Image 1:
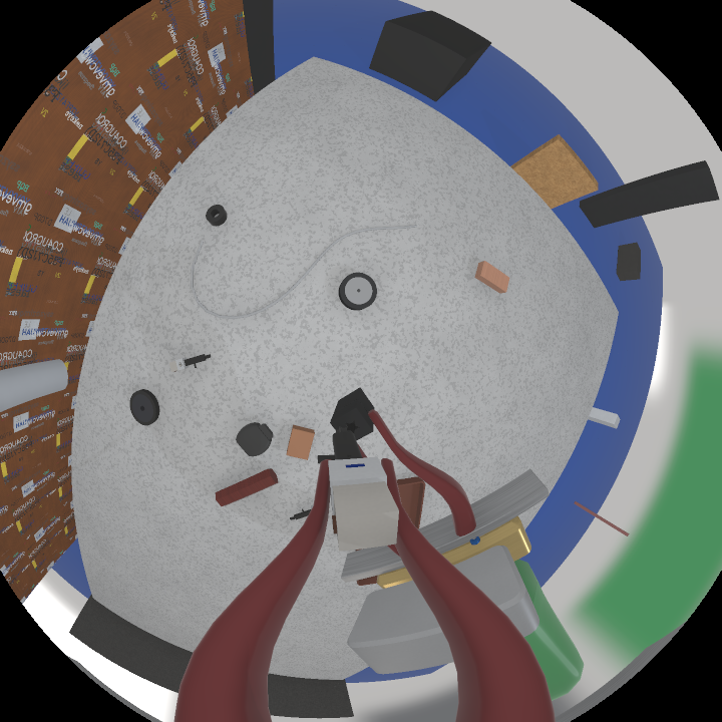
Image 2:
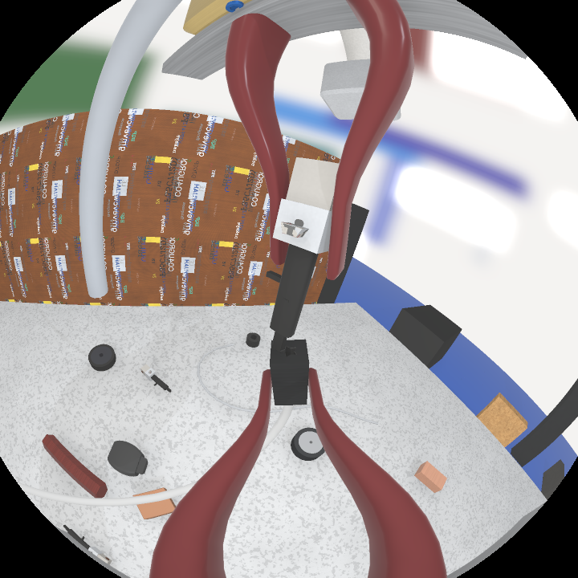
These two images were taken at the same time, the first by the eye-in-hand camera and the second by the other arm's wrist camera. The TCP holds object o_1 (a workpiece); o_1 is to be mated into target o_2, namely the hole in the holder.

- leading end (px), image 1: (341, 430)
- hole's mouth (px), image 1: (351, 427)
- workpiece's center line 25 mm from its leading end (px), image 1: (349, 460)
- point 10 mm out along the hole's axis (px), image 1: (348, 440)
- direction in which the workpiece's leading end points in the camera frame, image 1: [-0.16, -0.10, 0.98]
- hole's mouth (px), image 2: (289, 351)
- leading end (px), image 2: (277, 347)
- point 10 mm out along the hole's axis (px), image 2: (288, 326)
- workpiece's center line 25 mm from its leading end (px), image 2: (295, 279)
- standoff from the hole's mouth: 0.7 mm
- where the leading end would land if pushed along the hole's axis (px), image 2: (277, 349)
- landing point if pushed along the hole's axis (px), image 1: (341, 429)
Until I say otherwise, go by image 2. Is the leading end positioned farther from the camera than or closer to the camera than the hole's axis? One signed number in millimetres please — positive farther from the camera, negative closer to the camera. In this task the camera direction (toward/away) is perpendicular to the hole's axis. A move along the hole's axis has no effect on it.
+1.2
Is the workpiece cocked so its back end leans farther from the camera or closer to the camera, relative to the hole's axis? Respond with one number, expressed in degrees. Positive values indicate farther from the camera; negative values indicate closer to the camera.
-1
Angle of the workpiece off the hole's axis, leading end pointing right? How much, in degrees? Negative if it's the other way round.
-15
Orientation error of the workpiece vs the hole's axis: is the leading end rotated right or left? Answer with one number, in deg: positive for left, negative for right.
+15
